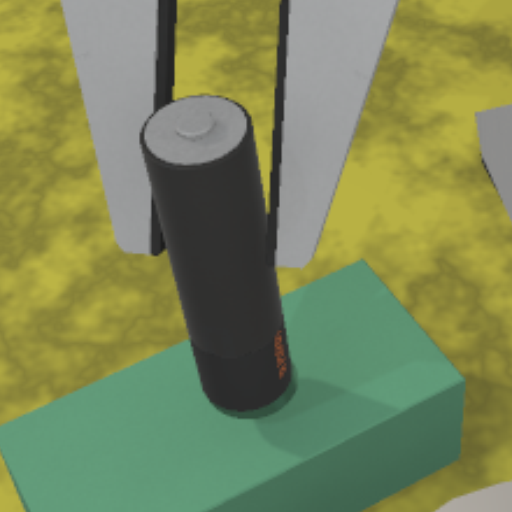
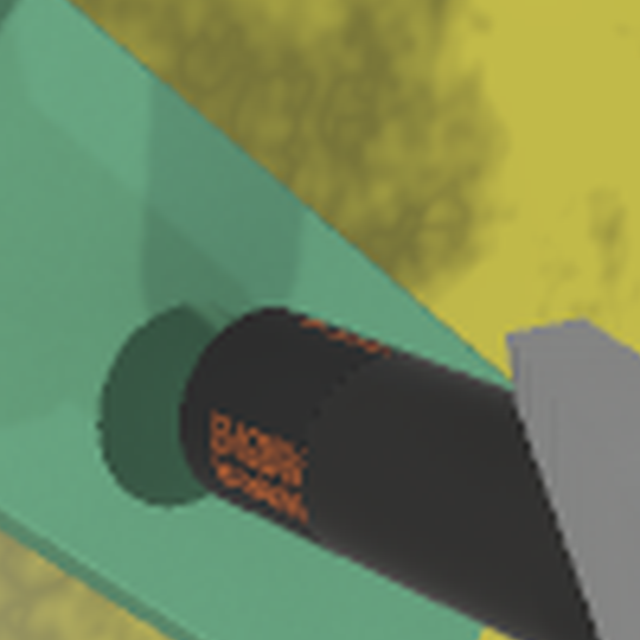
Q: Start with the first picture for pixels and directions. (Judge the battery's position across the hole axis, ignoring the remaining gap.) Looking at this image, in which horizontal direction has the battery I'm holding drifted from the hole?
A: To the left.
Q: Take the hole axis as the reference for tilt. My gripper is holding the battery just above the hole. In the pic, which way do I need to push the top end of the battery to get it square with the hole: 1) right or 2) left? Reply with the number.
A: 1
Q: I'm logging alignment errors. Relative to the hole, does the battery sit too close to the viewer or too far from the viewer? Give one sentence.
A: It sits too close to the viewer.
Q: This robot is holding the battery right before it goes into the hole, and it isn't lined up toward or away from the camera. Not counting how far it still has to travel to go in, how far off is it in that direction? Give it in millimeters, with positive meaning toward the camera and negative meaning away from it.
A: +2.8 mm
